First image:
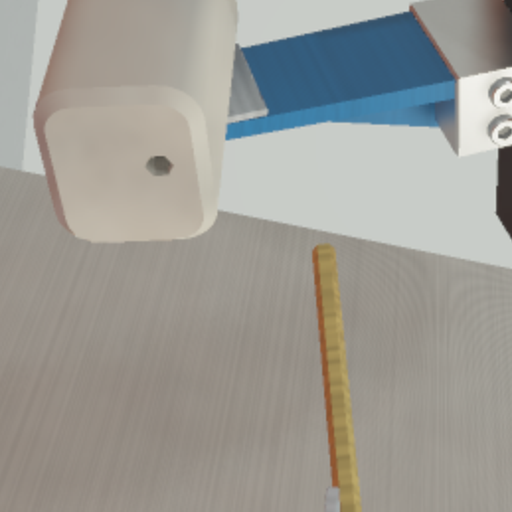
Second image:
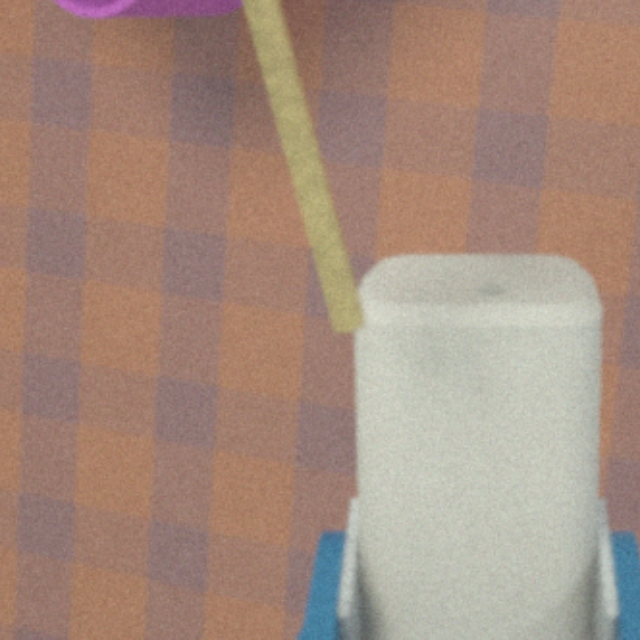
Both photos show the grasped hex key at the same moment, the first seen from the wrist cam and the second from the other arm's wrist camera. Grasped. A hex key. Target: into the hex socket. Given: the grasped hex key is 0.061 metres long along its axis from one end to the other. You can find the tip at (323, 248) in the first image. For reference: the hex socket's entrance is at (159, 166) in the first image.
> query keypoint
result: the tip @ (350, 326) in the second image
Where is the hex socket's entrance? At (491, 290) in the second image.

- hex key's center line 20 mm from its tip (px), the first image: (335, 375)
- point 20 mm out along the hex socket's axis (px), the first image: (141, 270)
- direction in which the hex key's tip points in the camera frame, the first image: [-0.14, -0.77, 0.62]
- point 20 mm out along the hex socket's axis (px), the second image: (492, 110)
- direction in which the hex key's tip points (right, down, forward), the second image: [0.22, 0.93, 0.29]
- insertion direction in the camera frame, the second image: [0.00, 0.98, 0.22]
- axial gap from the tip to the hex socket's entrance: 3 mm
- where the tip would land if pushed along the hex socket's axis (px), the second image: (351, 361)
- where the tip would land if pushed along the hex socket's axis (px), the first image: (323, 232)
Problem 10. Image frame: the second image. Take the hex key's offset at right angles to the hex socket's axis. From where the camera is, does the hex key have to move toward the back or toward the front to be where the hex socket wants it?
back
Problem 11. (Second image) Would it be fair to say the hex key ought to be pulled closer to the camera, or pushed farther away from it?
pushed
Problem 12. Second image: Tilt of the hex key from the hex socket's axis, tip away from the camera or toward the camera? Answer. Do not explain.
away
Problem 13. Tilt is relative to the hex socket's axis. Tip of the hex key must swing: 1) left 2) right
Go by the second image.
1
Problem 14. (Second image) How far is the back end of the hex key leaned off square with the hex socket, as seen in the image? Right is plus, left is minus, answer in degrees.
-13°
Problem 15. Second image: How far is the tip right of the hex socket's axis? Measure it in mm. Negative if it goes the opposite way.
-14
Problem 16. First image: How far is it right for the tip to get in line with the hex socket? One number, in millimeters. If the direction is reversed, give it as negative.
-23
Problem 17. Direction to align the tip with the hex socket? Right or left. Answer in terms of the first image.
left
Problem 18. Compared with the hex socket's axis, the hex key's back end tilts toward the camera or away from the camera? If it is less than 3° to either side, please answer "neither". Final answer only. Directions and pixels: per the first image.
away
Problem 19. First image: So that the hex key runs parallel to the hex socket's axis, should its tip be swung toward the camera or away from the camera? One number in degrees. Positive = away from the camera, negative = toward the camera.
12
